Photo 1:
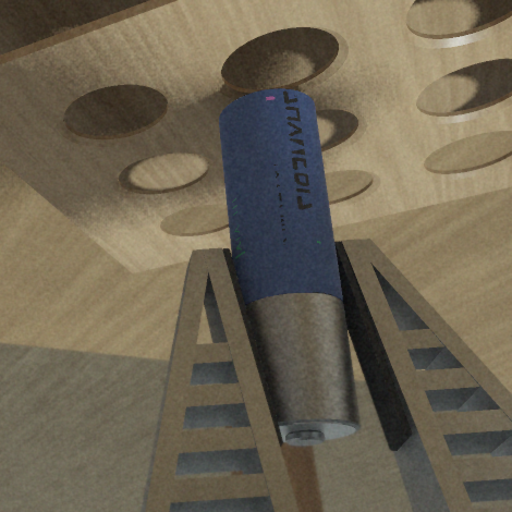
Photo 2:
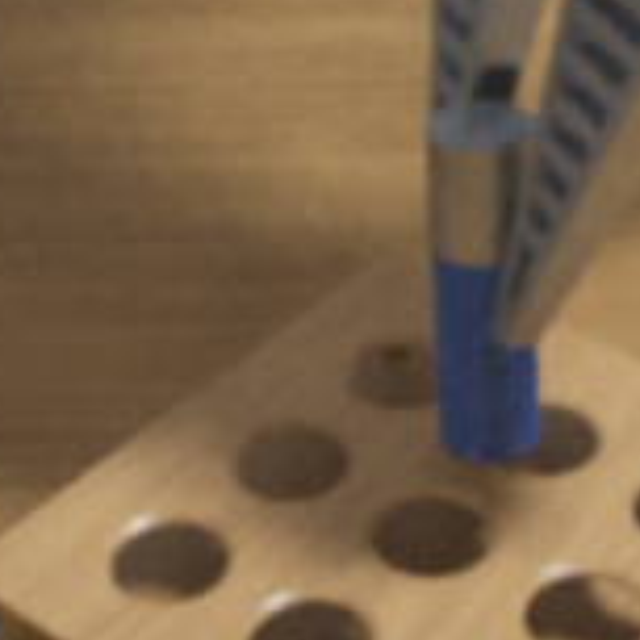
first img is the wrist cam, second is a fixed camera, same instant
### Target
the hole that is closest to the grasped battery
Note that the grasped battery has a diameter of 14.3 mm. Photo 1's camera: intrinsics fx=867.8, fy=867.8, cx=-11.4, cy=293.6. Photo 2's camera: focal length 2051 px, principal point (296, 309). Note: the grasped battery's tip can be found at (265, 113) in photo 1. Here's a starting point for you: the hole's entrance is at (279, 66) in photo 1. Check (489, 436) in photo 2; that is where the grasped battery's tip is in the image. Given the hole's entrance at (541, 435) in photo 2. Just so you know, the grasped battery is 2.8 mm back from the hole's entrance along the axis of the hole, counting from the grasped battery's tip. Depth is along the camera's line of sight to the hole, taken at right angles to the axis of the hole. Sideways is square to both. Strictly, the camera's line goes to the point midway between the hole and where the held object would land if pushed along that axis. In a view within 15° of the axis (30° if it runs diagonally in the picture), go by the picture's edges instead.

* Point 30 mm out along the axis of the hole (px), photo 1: (317, 255)
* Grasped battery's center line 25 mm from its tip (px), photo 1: (283, 261)
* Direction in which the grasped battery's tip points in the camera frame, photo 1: [0.01, -0.94, 0.35]
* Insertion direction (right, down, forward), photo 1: [-0.06, -0.94, 0.33]
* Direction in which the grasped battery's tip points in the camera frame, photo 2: [0.07, 0.85, 0.53]
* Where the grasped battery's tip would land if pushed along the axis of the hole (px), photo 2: (489, 451)
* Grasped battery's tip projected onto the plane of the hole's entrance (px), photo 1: (262, 97)
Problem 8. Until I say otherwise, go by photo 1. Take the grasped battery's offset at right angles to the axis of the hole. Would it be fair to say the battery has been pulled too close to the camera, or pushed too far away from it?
pushed
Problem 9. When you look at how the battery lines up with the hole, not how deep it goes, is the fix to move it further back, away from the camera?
No
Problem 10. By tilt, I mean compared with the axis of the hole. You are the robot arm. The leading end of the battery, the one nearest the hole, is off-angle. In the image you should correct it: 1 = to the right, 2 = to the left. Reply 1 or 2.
2
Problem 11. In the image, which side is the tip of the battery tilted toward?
Right
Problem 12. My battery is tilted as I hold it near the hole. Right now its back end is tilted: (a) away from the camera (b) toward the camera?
b
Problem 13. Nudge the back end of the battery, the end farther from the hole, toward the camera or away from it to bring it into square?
Away from it
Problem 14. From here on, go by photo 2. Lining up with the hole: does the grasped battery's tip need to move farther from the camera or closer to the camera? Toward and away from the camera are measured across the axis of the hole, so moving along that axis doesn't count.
Farther
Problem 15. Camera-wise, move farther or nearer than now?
Farther
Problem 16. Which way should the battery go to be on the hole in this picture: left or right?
right
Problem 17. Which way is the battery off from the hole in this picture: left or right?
left
